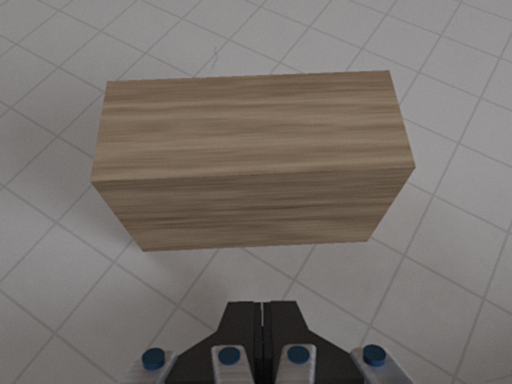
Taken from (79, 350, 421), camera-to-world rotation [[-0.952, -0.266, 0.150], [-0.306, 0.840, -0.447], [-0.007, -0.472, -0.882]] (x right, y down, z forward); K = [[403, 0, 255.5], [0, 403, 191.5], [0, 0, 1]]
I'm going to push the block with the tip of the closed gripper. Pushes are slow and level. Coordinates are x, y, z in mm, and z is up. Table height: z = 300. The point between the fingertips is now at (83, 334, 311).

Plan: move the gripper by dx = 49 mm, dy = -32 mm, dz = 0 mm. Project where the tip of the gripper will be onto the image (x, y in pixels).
(144, 183)

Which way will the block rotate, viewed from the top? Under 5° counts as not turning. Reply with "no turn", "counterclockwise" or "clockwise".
clockwise

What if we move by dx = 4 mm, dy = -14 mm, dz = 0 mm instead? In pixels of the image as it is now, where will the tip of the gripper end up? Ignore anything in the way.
(265, 279)

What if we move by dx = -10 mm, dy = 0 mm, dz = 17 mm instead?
(308, 337)

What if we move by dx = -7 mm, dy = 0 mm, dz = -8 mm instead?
(285, 347)

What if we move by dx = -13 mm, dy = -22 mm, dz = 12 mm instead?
(336, 255)
